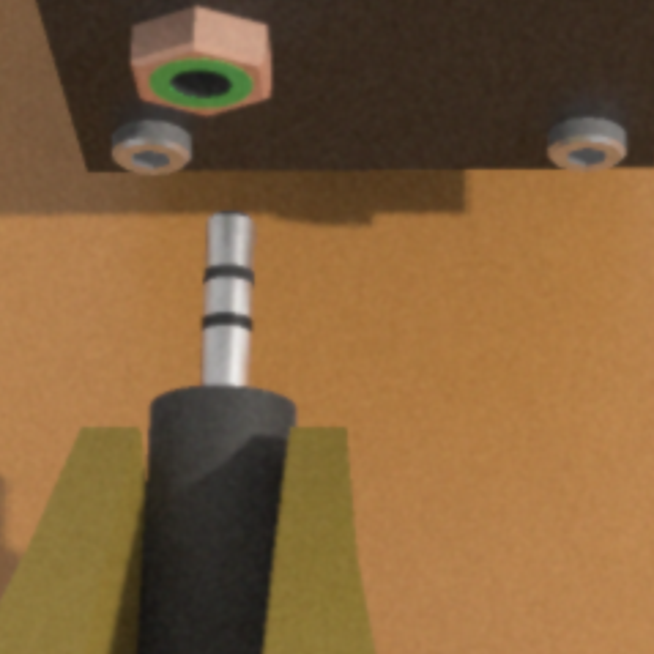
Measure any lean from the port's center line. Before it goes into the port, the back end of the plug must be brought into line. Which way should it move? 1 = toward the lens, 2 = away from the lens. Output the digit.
1

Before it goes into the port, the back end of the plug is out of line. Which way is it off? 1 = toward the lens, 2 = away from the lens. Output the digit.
2

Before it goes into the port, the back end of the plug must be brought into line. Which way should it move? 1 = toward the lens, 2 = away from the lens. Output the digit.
1

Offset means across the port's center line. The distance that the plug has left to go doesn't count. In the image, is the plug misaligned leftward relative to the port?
No

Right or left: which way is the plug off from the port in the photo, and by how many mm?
Right, 2 mm

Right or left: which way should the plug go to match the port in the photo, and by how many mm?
Left, 2 mm

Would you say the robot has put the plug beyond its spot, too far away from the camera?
Yes
